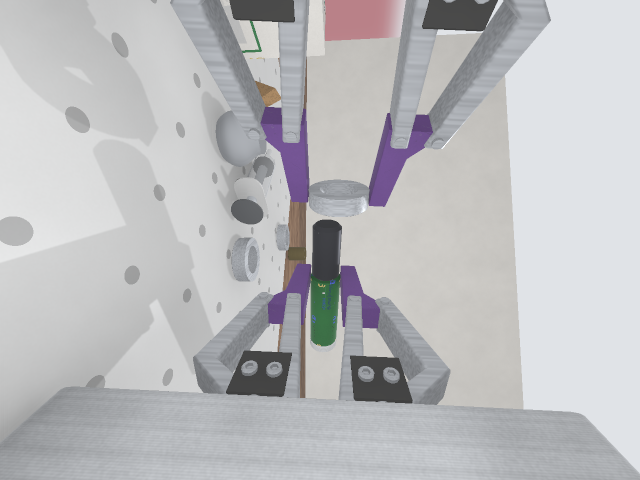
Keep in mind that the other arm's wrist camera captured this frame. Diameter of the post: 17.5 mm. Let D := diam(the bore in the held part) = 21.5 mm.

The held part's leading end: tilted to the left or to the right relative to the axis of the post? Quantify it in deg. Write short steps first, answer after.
Leading end at [338, 204]
10 mm back along its center line: [338, 188]
If it were straight, that would be at [339, 187]
The difference has a component of 0.4 px to the left
At about 1.78 px/mm, that's 0.4 / 1.78 = 0.2 mm
Its back end leans asin(0.2 / 10) = 1° that way, so its leading end points to the right
Answer: right, 1°
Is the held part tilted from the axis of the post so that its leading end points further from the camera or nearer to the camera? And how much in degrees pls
further, 4°
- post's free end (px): [327, 223]
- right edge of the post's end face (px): [338, 224]
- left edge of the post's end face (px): [315, 223]
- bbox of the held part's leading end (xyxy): [309, 194, 367, 217]
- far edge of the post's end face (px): [327, 219]
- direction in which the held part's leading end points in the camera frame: [0.00, 0.85, 0.52]
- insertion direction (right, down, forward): [-0.03, 0.89, 0.46]
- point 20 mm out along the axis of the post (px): [328, 189]
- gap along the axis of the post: 10.1 mm
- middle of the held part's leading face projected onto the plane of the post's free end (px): [337, 221]
